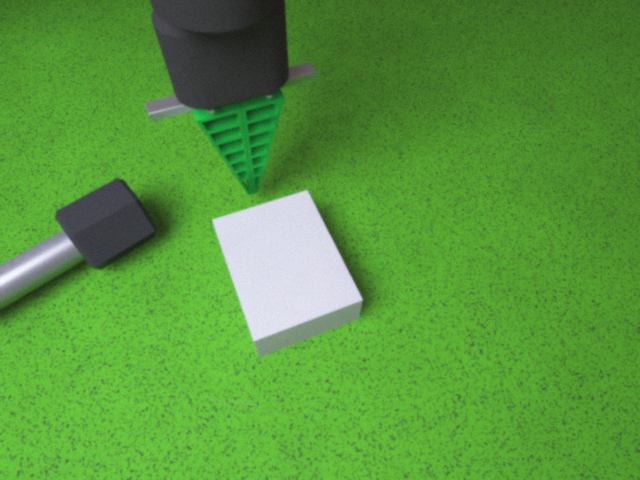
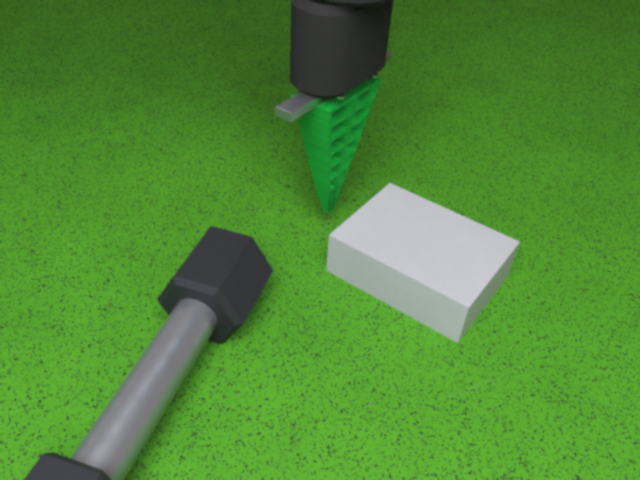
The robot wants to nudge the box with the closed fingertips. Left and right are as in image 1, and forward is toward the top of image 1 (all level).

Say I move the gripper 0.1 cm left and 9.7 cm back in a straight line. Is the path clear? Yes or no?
No
